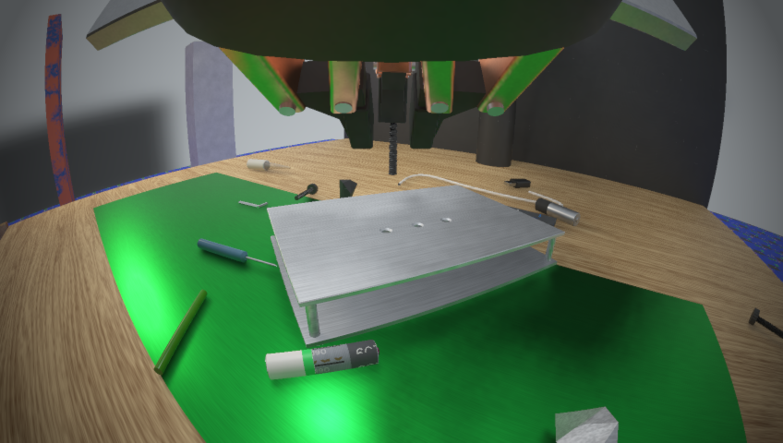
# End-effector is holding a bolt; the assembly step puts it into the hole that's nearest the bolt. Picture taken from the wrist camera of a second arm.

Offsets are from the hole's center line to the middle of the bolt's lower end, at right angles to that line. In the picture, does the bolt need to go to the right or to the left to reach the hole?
It needs to go to the left.
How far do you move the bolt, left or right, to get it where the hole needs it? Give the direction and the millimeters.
3.1 mm left
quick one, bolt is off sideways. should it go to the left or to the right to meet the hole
to the left
